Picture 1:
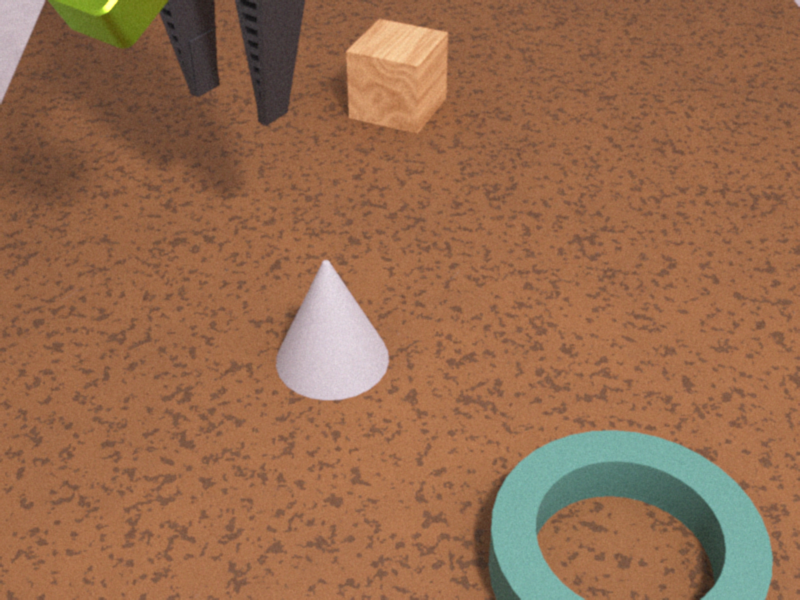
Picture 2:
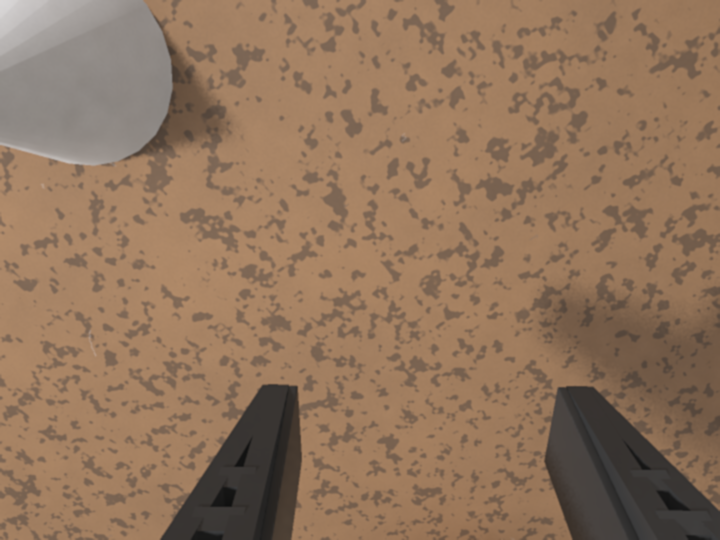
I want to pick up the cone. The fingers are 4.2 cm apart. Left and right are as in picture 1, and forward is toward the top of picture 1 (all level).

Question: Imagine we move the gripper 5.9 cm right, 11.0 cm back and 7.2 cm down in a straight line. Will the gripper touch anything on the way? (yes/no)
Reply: yes
